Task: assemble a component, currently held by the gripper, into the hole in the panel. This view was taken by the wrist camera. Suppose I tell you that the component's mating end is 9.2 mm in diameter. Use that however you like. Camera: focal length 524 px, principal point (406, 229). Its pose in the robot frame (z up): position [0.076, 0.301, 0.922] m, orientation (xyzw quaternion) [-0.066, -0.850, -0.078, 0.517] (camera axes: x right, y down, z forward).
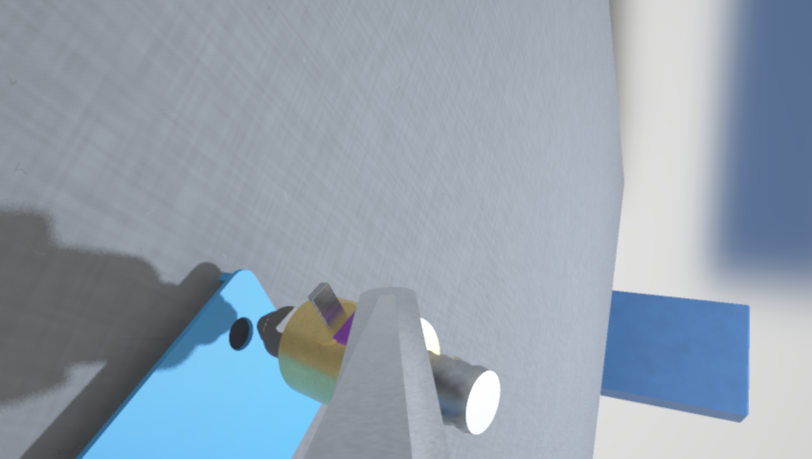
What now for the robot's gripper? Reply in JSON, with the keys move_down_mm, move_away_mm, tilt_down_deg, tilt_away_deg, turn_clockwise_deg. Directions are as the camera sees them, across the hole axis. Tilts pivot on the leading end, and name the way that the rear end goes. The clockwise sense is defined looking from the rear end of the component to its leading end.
{"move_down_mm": 3.8, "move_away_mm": 0.4, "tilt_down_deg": -6, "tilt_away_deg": 11, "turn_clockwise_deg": 0}

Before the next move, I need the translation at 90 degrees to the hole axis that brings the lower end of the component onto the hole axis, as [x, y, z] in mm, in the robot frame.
[1.4, 3.5, 0.0]

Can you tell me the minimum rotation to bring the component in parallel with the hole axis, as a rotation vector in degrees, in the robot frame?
[0, -13, 0]
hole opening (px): (241, 333)
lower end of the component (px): (264, 324)
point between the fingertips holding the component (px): (391, 360)
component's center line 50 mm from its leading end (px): (402, 373)
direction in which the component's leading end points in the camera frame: [-0.77, -0.10, 0.63]
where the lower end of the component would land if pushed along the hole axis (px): (243, 320)
